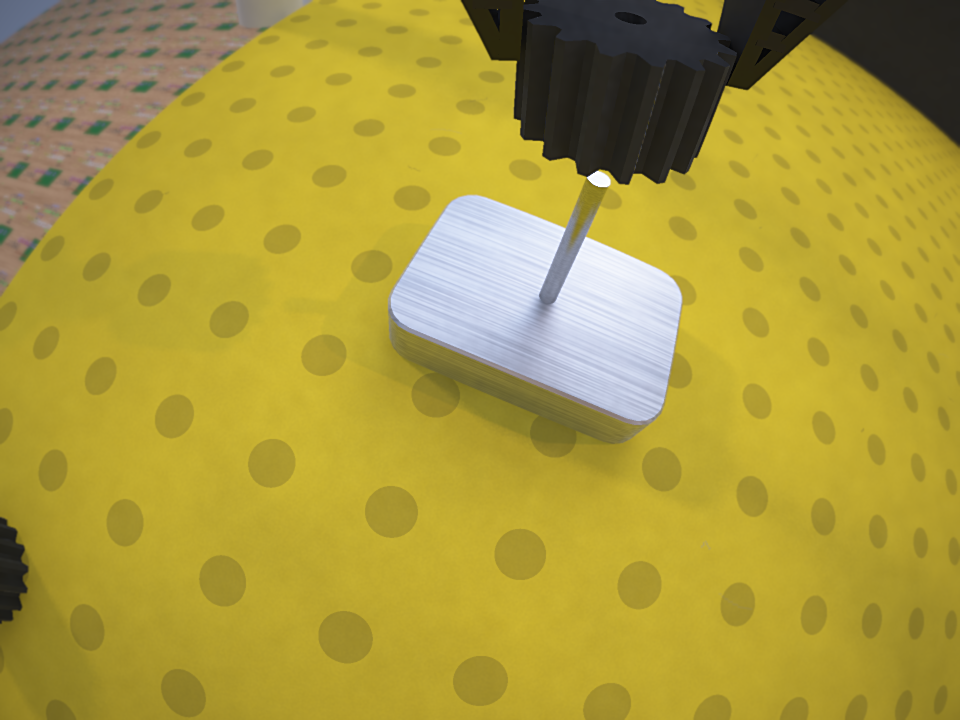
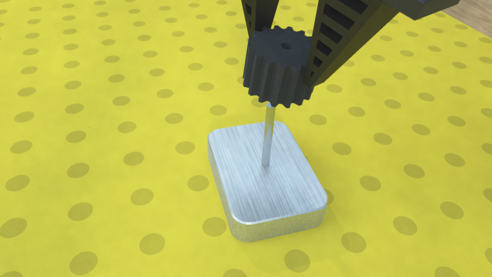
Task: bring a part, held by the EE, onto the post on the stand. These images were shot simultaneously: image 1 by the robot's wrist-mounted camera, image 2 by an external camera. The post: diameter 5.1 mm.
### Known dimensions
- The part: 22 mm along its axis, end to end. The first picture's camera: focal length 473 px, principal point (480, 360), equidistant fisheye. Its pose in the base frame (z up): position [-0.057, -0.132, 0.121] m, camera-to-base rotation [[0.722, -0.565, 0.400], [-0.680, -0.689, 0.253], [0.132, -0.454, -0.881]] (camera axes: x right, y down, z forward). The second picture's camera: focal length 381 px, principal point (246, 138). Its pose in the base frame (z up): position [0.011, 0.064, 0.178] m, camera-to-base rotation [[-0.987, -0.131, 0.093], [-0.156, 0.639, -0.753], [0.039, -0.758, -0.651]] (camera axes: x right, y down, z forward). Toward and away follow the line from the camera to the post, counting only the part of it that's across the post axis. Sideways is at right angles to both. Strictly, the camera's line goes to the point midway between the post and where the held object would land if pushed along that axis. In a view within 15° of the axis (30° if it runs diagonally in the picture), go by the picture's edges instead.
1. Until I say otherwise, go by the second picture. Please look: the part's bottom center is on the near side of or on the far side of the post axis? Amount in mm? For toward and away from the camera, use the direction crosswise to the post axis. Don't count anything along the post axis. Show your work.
The second picture: bottom at (277, 84), post at (271, 105)
The first picture: bottom at (608, 123), post at (598, 178)
Let g be the gap along the axis, d the offset away from the second picture's camera, and s the offset to the right in the second picture
s ≈ 2.1 mm
In the second picture it looks 10.6 mm out along the axis: 0.82 g + 0.58 d = 10.6
In the first picture it looks -2.4 mm across the axis (right is positive): 0.94 d - 0.35 s = -2.4
Solving: g = 14.2 mm, d = -1.8 mm
Final answer: 1.8 mm to the near side
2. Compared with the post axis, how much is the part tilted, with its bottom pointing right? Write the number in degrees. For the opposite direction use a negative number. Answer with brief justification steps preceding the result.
Bottom at (277, 84)
20 mm back along its center line: (285, 49)
If it were straight, that would be at (281, 47)
The difference has a component of 4.2 px right
At about 2.18 px/mm, that's 4.2 / 2.18 = 1.9 mm
Its rear end leans asin(1.9 / 20) = 5° that way, so its bottom points left
Final answer: -5
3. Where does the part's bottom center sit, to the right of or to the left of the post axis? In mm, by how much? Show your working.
Bottom at (277, 84), post at (271, 105)
Gap along the axis ≈ 14.2 mm
Pushed straight on, it lands at (275, 107)
Its miss has a component of 4.1 px right
Scale that way ≈ 1.92 px/mm
Offset = 4.1 / 1.92 = 2.1 mm
Final answer: 2.1 mm right
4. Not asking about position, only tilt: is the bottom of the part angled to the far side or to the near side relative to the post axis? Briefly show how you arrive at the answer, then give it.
If it were straight, the part would be seen about 58° from end-on
It's seen about 53° from end-on
Its rear end leans 58 - 53 = 5° to the near side, so its bottom points to the far side
Final answer: far side
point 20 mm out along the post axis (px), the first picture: (631, 101)
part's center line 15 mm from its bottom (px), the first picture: (623, 54)
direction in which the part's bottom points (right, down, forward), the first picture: [0.00, 0.45, 0.89]
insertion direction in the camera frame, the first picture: [-0.13, 0.45, 0.88]
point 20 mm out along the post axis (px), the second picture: (274, 71)
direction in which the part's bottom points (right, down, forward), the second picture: [-0.12, 0.68, 0.72]
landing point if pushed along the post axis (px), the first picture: (586, 177)
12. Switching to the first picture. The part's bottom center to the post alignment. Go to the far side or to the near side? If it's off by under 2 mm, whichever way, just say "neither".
neither
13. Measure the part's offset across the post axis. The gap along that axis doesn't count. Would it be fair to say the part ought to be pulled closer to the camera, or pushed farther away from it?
pushed
